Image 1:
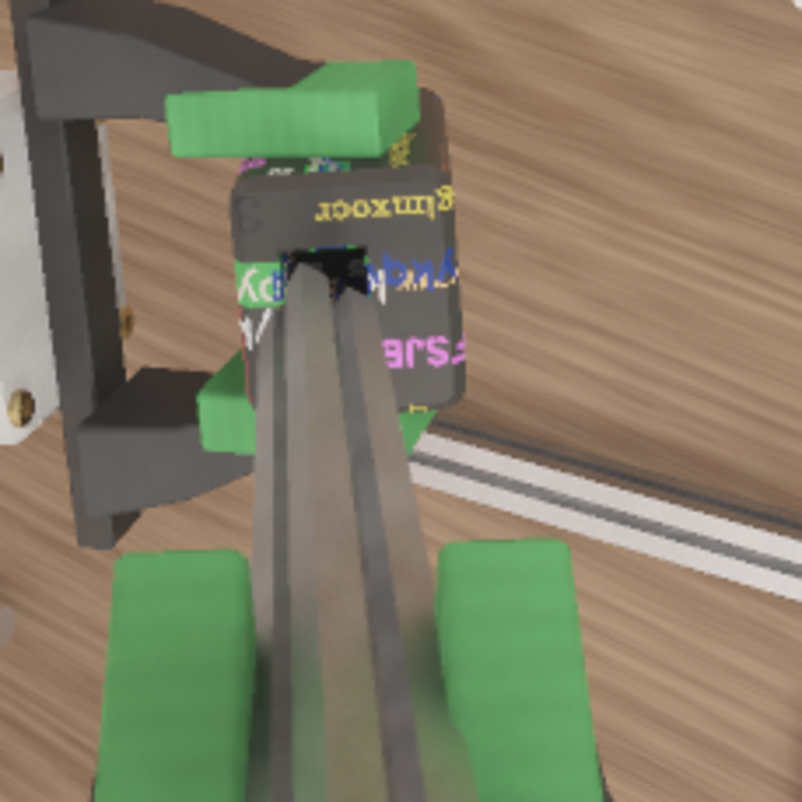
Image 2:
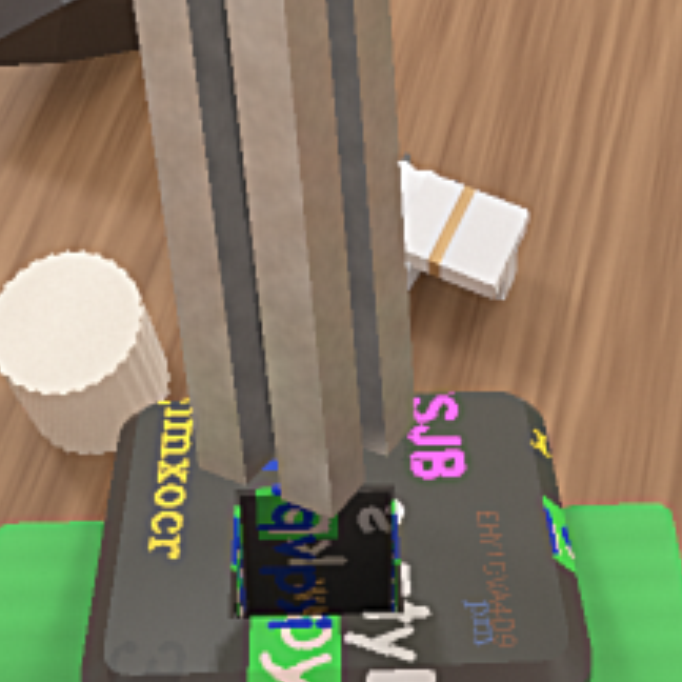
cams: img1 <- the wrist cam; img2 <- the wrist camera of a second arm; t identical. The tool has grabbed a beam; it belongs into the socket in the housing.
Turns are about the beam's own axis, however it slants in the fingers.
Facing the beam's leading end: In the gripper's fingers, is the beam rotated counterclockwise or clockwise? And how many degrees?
Counterclockwise, 30 deg
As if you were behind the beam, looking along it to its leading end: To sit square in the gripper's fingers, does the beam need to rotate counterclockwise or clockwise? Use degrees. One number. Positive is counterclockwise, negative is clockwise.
30
